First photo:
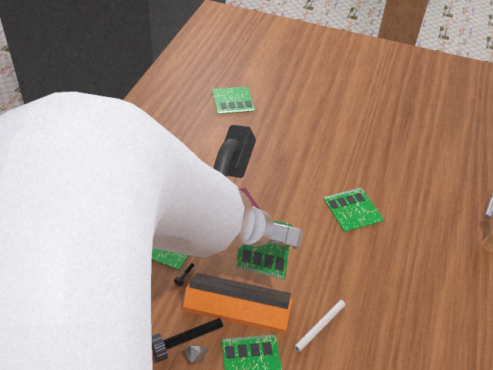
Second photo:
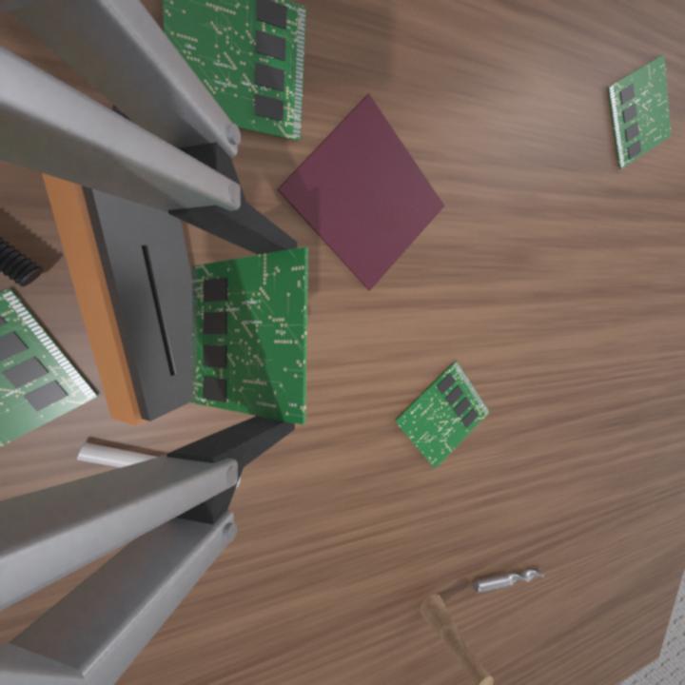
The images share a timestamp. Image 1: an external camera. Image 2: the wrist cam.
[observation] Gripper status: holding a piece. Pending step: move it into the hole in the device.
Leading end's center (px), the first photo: (260, 273)
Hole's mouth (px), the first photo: (249, 289)
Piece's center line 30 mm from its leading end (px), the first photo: (263, 248)
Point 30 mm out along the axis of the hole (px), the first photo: (253, 265)
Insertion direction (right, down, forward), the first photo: [-0.18, 0.98, 0.13]
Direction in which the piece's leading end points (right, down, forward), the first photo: [-0.11, 0.98, 0.16]
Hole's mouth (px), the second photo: (159, 313)
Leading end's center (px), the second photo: (193, 334)
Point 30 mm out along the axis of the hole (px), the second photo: (201, 315)
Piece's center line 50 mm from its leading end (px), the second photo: (273, 335)
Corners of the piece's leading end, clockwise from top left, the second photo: (192, 268), (195, 268), (194, 400), (191, 400)
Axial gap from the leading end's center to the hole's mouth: 21.8 mm
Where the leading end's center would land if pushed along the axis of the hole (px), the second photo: (163, 332)
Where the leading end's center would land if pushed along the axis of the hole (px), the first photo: (256, 291)
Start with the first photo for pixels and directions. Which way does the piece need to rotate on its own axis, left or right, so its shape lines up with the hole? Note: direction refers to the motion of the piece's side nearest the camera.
Right
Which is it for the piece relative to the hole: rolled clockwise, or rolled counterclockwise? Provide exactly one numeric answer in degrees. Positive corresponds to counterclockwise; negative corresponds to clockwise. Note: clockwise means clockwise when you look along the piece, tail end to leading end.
-15
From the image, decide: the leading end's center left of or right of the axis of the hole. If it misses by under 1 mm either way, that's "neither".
Right
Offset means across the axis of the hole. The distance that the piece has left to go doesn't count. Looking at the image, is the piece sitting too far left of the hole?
No
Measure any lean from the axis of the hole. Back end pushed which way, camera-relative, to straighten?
Away from the camera.
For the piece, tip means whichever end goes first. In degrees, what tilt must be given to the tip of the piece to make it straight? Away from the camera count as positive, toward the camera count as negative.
-2°
